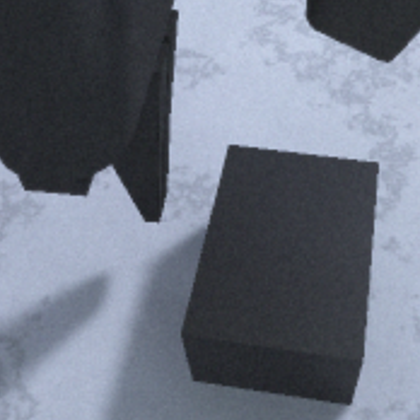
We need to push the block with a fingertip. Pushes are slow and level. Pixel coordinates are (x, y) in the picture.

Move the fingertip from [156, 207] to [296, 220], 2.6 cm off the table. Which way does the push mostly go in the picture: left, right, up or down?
right

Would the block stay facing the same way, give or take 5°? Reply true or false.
false
